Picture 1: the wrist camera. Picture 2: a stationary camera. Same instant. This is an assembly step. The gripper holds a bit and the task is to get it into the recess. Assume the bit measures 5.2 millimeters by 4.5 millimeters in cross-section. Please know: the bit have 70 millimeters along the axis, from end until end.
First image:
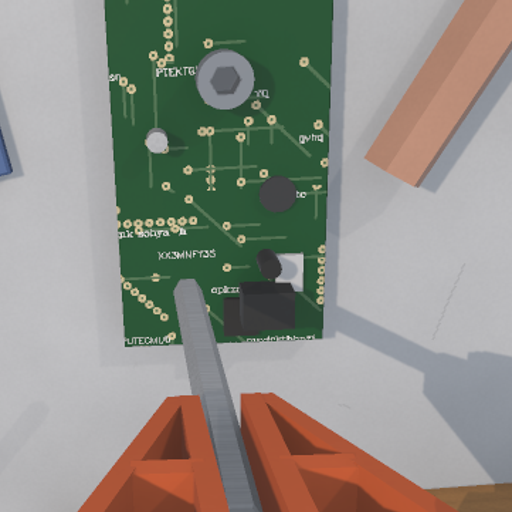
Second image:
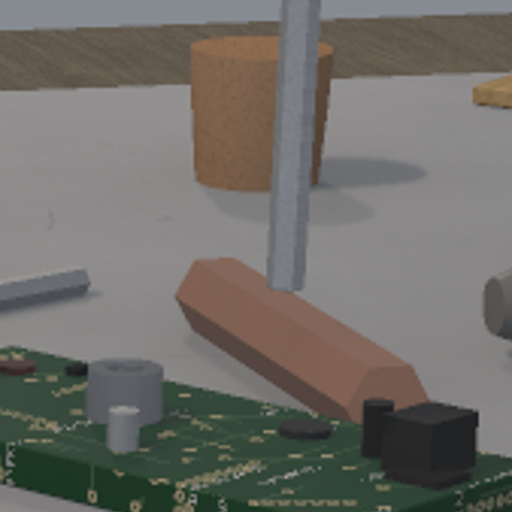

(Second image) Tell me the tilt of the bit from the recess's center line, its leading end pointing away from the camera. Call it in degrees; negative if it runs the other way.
-1.4

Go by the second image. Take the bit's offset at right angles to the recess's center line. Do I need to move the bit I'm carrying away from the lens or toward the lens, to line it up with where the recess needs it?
I need to move it away from the lens.

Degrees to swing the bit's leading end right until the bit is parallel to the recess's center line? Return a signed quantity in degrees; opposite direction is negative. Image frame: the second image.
+0.7
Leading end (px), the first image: (187, 290)
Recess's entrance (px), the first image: (225, 80)
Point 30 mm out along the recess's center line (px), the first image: (244, 101)
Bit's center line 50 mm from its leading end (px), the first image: (218, 425)
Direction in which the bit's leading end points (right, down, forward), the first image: [0.03, -0.34, 0.94]
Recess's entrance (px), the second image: (125, 367)
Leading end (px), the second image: (284, 288)
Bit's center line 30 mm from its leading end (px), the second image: (297, 64)
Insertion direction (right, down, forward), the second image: [-0.01, 0.94, 0.35]
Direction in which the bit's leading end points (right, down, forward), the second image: [-0.02, 0.94, 0.33]
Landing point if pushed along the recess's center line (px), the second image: (278, 422)
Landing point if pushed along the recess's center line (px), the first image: (182, 258)

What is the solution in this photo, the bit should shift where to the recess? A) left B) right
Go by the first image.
B

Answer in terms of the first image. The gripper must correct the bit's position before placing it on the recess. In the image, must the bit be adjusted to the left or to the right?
To the right
